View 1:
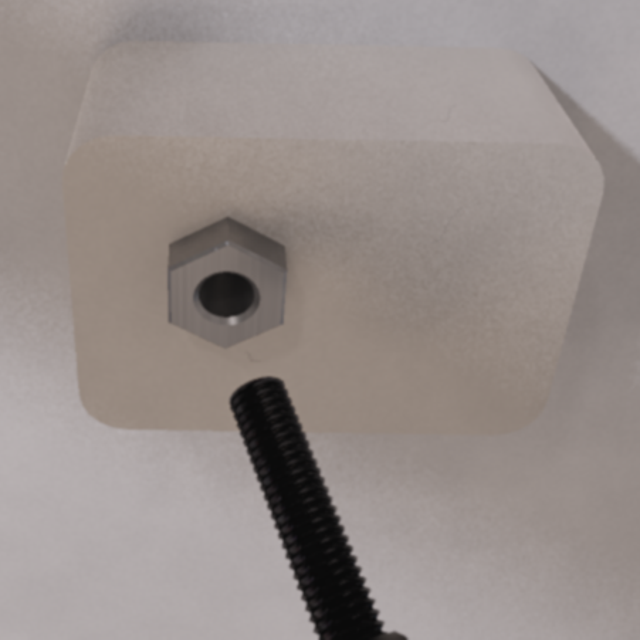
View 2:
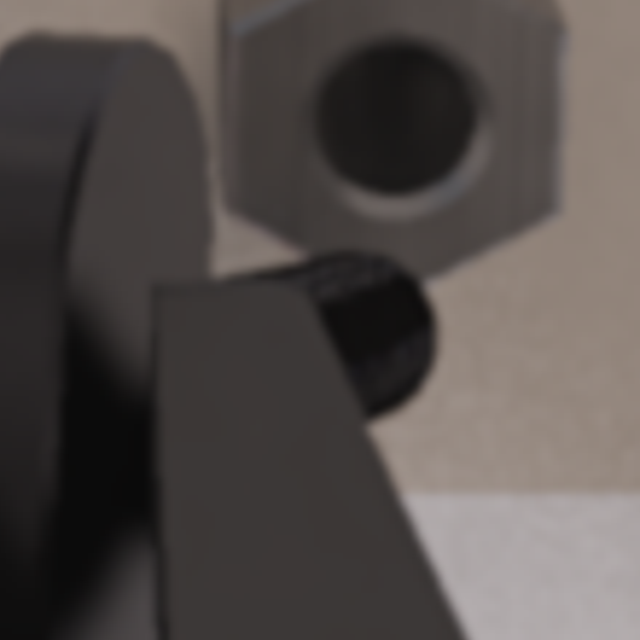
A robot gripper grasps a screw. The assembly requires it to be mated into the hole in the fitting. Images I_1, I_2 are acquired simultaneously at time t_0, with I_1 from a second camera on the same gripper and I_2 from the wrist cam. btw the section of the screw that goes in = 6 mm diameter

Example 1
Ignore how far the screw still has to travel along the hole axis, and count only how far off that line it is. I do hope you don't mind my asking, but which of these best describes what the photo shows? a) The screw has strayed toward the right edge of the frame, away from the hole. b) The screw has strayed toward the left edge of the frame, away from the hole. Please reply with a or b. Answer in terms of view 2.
b
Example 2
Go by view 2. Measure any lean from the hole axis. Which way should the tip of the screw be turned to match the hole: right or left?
Left
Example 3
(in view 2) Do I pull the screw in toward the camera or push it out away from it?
Pull it in toward the camera, 0.7 mm.
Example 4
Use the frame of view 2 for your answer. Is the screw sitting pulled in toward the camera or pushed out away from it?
Pushed out away from the camera, 0.7 mm.
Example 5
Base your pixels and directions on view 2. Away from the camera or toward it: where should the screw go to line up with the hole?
Toward it
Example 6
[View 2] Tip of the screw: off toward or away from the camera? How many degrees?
Away, 22°
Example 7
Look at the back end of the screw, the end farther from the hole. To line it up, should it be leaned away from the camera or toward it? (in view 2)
Away
